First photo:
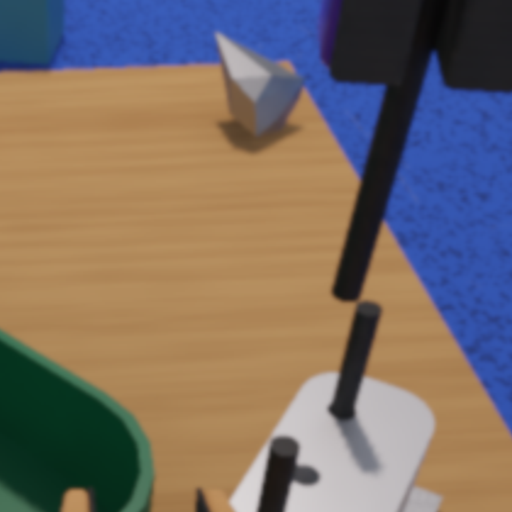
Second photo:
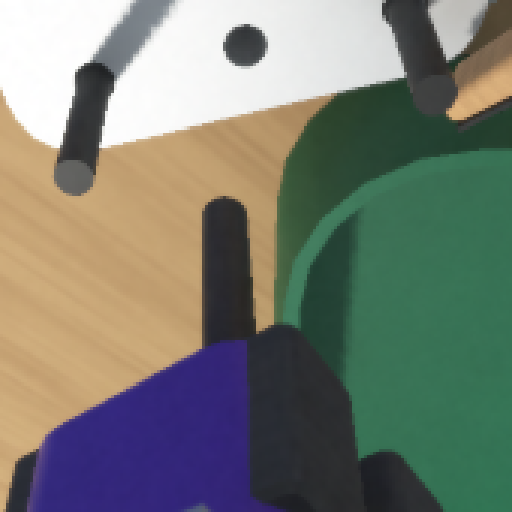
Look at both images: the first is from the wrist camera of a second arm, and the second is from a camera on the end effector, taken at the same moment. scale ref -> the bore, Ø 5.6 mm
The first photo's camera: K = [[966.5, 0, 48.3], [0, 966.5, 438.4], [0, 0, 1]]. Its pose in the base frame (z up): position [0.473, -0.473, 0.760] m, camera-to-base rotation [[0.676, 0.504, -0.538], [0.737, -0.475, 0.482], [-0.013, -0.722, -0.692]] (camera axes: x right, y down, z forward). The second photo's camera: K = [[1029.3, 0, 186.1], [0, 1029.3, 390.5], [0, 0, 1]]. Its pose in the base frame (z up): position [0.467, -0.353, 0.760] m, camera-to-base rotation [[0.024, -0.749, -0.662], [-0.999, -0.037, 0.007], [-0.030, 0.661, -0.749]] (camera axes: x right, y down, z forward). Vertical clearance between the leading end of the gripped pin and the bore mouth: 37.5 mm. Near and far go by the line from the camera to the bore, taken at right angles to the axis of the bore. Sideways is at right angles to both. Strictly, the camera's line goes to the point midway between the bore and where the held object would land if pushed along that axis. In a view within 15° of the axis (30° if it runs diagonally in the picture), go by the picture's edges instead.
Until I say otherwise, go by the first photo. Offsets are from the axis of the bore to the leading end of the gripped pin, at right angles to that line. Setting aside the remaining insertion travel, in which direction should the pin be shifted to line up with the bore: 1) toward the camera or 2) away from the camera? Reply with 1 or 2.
1
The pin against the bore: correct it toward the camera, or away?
toward the camera
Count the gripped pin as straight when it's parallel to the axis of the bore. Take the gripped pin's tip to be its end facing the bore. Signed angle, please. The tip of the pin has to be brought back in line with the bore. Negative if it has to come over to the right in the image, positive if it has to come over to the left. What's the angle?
-2°
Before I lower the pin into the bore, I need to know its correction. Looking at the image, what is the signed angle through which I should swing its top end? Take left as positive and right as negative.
2°
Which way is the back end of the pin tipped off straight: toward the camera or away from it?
The back end is tipped toward the camera.
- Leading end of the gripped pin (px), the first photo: [345, 293]
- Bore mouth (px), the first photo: [304, 475]
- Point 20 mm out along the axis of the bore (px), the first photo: [325, 391]
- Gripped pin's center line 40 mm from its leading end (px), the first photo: [417, 39]
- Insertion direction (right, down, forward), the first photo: [0.01, 0.72, 0.69]
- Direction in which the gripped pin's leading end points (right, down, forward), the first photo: [0.00, 0.69, 0.72]
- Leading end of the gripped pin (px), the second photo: [224, 216]
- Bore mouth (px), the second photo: [245, 46]
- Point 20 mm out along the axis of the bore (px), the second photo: [247, 119]
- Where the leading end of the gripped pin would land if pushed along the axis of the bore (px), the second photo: [225, 59]
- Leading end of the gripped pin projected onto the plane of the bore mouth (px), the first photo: [304, 463]
